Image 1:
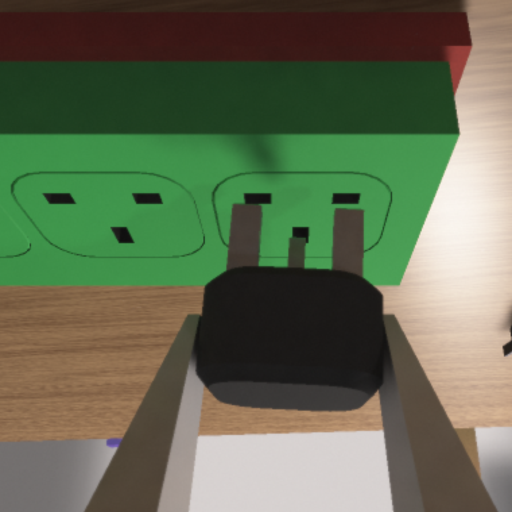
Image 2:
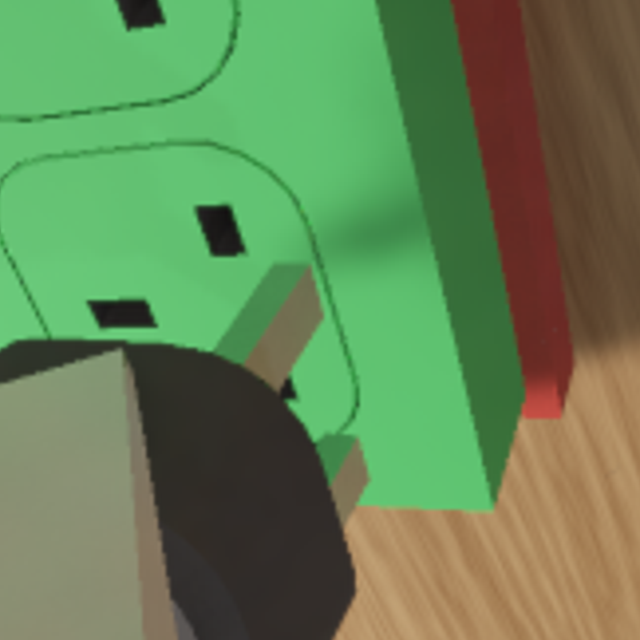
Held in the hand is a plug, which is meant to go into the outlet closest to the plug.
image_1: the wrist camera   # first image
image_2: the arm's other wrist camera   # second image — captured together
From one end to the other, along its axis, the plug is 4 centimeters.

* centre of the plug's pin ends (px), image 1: (297,229)
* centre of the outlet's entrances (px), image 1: (301,220)
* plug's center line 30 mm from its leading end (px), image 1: (291,353)
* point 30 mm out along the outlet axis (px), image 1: (302,324)
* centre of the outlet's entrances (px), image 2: (176,311)
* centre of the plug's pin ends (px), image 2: (246,369)
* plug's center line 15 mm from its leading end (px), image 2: (184,463)
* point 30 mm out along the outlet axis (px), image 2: (77,496)
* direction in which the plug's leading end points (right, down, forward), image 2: [0.47, -0.69, 0.55]
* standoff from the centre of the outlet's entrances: 12 mm
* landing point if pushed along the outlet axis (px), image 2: (278,300)
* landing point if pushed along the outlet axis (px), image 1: (297,188)
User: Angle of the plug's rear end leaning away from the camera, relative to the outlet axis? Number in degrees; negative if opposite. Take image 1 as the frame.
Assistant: 5
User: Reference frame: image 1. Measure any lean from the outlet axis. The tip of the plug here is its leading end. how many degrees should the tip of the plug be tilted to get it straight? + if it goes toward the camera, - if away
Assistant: -5°
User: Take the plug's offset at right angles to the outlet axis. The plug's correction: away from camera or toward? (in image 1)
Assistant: Away from the camera.
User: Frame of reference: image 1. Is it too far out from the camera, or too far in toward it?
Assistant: Too far in toward the camera, 14 mm.
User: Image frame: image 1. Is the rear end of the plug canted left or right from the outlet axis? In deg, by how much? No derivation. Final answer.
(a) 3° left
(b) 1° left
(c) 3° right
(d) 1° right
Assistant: a
